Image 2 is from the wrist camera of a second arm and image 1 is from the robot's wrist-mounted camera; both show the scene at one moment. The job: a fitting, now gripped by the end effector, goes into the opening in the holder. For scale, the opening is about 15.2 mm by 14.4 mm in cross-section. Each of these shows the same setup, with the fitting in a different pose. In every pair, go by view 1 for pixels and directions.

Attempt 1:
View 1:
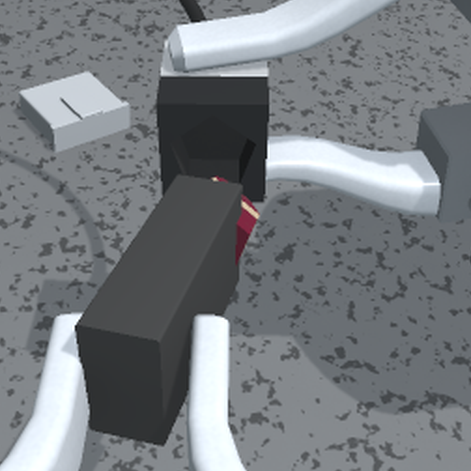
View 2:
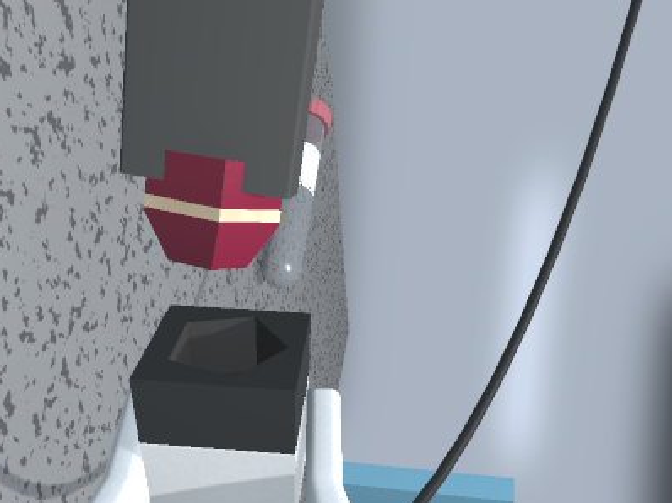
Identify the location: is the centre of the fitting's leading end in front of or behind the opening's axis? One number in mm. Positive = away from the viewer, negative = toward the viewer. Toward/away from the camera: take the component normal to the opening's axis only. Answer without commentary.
1.4

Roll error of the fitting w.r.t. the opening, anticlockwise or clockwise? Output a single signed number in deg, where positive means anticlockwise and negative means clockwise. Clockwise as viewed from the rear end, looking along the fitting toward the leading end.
0

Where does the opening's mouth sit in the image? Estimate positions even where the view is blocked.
[213, 155]

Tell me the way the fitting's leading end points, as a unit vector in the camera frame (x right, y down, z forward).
[0.27, -0.63, 0.73]

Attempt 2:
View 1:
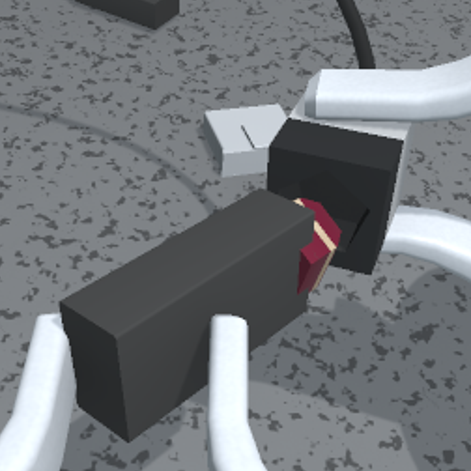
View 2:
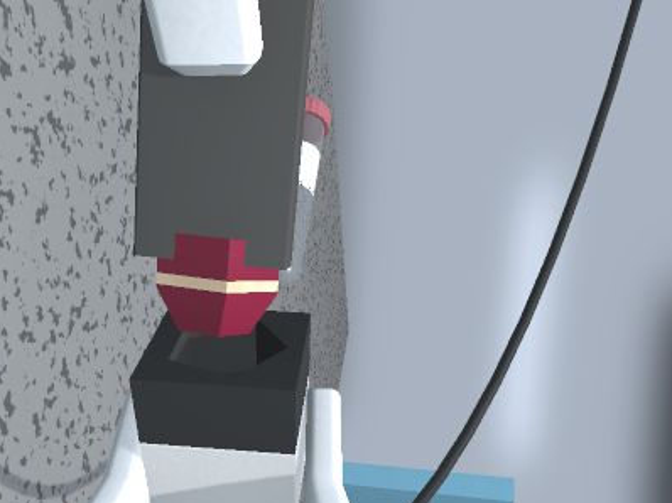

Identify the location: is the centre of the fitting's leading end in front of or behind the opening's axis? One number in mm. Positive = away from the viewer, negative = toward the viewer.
1.7

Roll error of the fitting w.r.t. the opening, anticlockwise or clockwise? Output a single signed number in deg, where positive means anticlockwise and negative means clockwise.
3

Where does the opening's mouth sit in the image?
[321, 213]

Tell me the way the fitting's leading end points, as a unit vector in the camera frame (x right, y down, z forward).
[0.67, -0.49, 0.56]

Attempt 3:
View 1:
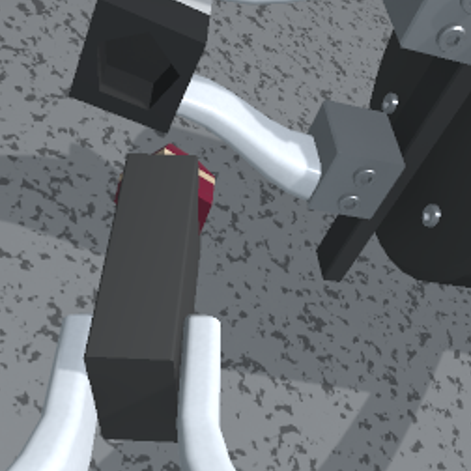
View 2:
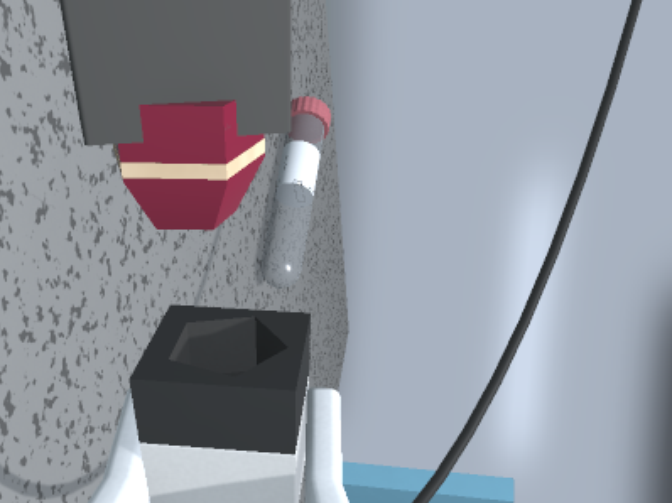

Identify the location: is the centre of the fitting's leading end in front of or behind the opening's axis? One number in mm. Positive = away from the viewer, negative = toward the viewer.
2.5

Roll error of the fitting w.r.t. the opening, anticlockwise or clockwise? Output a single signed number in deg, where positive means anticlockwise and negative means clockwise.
23

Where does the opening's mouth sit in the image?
[134, 71]

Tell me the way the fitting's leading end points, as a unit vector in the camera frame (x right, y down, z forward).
[0.05, -0.79, 0.62]

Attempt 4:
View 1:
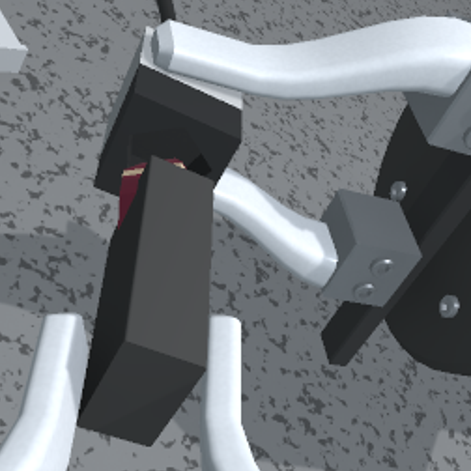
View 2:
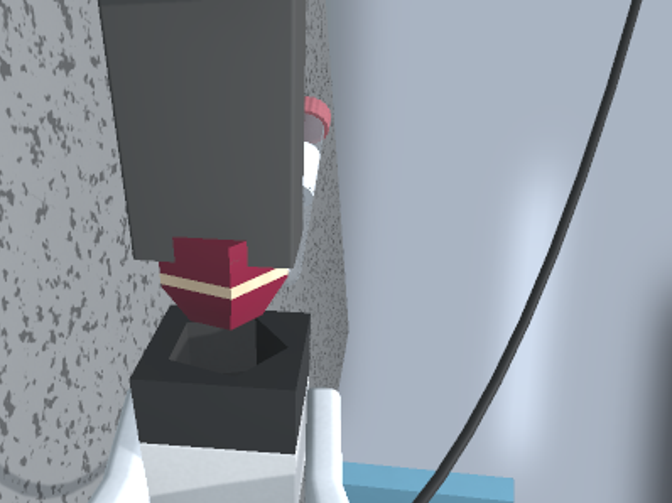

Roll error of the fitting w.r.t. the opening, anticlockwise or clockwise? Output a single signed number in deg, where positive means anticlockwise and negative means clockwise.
0

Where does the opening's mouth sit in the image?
[165, 164]

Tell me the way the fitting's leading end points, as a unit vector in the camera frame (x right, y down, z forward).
[0.01, -0.74, 0.68]
